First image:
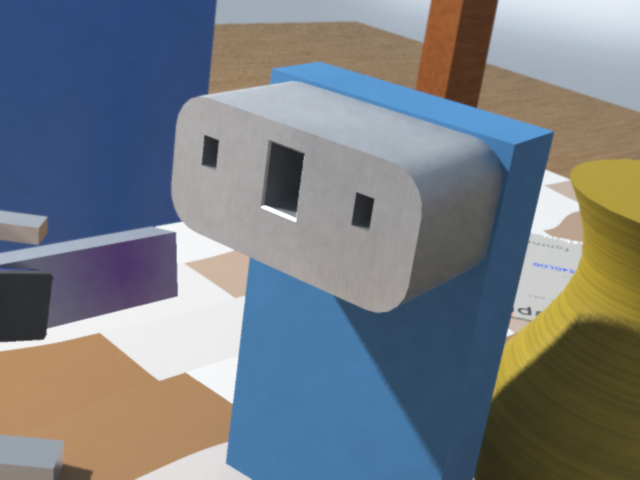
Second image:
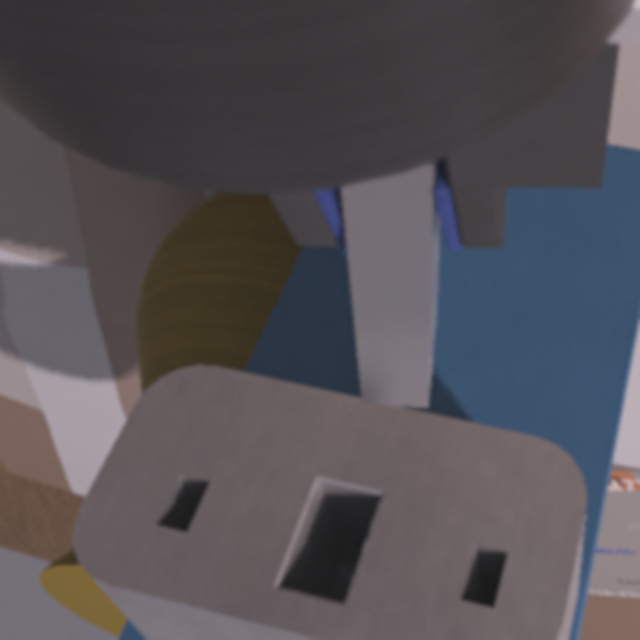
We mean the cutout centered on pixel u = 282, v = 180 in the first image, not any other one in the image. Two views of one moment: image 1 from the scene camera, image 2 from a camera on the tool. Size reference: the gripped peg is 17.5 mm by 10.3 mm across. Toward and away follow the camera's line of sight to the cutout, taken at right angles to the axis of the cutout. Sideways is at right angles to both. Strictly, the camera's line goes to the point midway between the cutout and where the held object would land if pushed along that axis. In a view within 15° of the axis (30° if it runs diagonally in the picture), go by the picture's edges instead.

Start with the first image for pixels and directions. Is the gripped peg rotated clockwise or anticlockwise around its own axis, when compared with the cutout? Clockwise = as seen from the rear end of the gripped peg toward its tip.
anticlockwise

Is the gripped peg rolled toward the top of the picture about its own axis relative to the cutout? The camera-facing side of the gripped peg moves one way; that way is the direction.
yes

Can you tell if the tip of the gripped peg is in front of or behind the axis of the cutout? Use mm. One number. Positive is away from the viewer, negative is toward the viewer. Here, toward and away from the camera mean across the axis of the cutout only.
+18.5

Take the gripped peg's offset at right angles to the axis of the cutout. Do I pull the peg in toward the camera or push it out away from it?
Pull it in toward the camera, 18.5 mm.

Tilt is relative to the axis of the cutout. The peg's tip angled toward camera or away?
toward

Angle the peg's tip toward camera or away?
away

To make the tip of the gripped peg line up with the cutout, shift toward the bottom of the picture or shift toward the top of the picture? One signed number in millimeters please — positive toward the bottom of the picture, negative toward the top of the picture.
-11.6

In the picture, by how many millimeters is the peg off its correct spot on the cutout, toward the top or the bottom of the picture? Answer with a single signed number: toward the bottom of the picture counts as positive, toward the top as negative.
+11.6 mm

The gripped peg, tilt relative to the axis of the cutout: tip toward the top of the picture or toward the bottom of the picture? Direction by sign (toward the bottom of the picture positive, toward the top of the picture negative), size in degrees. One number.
+5

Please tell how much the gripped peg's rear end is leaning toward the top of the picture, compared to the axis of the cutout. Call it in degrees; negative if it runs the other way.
+5
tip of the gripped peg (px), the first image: (164, 261)
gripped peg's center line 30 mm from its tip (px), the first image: (68, 281)
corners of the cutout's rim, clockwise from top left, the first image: (270, 142), (303, 154), (294, 218), (262, 205)
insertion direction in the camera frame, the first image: [0.60, -0.23, 0.76]
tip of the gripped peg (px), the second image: (401, 354)
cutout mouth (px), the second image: (330, 538)
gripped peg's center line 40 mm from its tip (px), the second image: (397, 219)
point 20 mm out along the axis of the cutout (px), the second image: (313, 491)
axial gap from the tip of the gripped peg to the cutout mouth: 34.1 mm
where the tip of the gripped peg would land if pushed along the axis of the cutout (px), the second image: (418, 448)
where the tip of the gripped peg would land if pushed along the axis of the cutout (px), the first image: (248, 233)

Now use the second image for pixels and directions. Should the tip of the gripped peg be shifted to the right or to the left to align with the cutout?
left

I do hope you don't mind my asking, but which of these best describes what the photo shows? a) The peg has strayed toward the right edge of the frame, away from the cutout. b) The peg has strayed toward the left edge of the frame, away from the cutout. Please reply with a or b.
a

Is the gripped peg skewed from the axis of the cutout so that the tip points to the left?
yes

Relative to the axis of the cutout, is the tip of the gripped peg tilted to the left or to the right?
left
